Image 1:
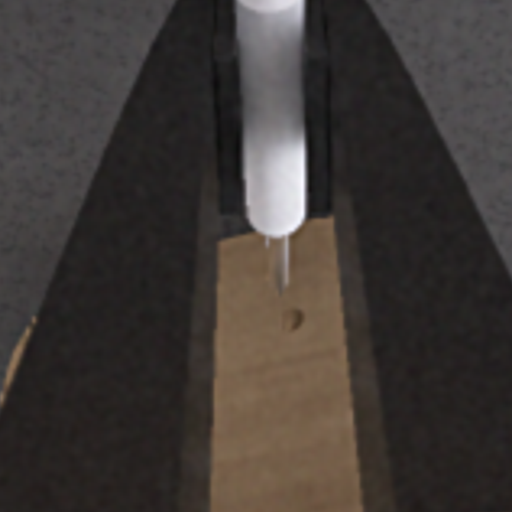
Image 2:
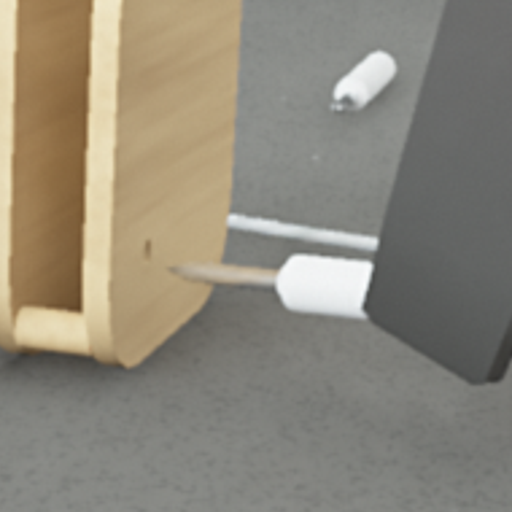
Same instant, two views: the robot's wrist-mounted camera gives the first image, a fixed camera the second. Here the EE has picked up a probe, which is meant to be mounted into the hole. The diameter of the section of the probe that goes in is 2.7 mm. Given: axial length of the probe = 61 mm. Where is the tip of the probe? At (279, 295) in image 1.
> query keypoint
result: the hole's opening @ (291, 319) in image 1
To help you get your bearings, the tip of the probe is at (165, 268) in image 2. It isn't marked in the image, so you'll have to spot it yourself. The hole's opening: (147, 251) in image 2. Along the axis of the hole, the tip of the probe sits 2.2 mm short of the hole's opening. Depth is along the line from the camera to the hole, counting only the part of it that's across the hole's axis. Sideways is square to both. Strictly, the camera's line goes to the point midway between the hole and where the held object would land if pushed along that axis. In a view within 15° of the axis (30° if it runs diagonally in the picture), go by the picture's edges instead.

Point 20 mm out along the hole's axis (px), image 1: (236, 225)
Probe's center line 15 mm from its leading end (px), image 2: (265, 279)
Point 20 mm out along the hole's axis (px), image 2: (301, 270)
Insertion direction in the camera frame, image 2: [-0.98, -0.13, 0.12]
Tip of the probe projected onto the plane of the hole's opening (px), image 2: (148, 266)
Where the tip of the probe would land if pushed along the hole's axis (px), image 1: (284, 305)

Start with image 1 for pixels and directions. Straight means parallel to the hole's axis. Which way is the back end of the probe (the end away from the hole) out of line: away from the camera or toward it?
Toward it

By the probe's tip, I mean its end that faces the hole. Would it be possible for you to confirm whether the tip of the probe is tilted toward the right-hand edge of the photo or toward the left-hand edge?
It is tilted toward the left-hand edge.

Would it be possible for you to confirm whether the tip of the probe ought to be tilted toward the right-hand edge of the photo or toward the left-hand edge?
It ought to be tilted toward the right-hand edge.

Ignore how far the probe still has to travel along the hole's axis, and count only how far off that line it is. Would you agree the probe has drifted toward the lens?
No

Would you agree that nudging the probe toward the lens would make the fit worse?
No
